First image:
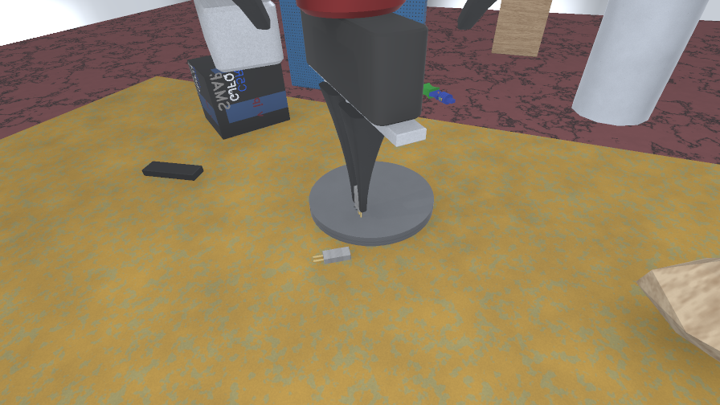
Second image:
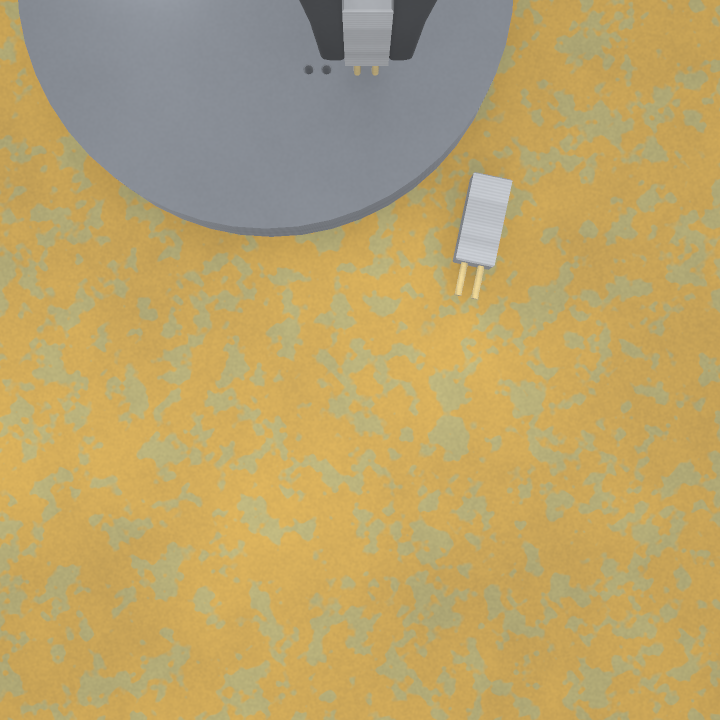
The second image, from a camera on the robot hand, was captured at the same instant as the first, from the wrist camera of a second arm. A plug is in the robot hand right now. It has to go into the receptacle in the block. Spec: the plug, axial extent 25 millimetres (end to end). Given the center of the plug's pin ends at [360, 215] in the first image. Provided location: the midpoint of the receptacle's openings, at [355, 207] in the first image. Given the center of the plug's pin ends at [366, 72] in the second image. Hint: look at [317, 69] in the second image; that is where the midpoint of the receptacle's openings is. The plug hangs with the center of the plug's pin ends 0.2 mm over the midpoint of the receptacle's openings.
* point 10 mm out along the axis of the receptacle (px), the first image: [355, 197]
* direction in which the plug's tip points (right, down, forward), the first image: [0.03, 0.78, 0.63]
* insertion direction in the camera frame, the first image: [0.03, 0.78, 0.63]
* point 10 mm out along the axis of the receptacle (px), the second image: [313, 42]
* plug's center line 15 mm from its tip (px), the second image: [367, 30]
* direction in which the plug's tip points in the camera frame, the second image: [0.00, 0.00, 1.00]
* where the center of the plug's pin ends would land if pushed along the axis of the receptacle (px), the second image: [366, 72]
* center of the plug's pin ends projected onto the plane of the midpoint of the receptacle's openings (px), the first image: [360, 215]

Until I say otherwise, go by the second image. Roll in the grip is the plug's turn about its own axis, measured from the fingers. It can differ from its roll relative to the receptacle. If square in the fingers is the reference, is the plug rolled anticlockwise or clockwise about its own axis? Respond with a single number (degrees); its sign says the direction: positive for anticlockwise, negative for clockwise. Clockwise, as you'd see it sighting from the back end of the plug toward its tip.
0

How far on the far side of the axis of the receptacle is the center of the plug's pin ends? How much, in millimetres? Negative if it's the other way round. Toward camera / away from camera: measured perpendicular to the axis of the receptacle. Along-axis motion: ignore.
-1.2

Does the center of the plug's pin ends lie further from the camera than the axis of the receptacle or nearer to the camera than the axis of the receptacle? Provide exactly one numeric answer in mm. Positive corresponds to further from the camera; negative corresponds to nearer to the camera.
-1.2

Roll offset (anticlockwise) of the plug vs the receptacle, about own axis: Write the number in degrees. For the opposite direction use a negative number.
0
